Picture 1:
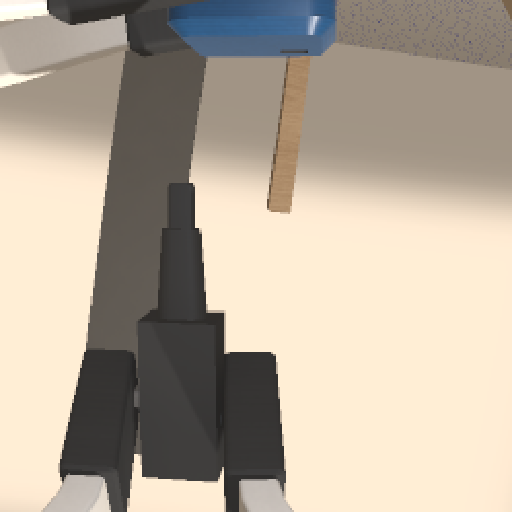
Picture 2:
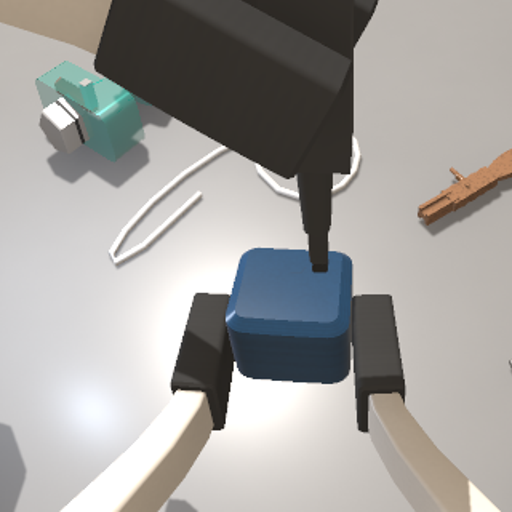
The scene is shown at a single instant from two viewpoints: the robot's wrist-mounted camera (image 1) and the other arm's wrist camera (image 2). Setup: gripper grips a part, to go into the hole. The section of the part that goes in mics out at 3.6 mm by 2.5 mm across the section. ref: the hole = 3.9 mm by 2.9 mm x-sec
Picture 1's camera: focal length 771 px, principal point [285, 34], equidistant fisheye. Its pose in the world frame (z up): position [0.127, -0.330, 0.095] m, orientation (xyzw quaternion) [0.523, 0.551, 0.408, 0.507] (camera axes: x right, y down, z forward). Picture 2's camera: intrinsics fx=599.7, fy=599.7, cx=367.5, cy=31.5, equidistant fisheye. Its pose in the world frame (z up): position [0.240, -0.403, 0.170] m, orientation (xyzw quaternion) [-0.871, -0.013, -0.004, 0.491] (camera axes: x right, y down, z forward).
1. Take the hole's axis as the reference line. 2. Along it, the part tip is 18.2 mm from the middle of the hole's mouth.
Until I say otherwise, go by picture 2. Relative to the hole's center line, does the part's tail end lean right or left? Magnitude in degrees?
0°
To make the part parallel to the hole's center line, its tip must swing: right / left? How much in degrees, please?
0°
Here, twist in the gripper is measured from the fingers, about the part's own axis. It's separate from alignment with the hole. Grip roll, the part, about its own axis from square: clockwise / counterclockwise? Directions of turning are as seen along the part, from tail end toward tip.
counterclockwise
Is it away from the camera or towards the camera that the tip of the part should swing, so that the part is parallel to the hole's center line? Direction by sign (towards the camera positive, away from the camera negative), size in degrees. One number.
0
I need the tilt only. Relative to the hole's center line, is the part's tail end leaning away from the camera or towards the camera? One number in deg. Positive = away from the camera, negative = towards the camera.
0
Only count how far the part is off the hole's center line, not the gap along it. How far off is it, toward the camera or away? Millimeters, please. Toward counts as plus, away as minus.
+16.0 mm
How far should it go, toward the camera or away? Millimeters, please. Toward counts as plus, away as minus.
-16.0 mm
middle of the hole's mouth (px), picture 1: [294, 52]
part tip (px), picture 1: [181, 183]
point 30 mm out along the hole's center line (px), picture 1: [294, 270]
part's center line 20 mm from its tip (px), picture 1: [182, 322]
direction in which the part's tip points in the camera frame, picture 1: [0.00, -0.99, 0.17]
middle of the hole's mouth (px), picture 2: [320, 265]
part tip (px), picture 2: [319, 256]
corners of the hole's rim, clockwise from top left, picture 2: [313, 257], [329, 258], [327, 273], [311, 272]
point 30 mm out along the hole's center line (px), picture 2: [313, 127]
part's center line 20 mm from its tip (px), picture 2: [313, 141]
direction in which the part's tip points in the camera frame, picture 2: [-0.01, 0.92, 0.40]
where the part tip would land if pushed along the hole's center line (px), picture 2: [323, 333]
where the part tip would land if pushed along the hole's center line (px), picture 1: [183, 54]
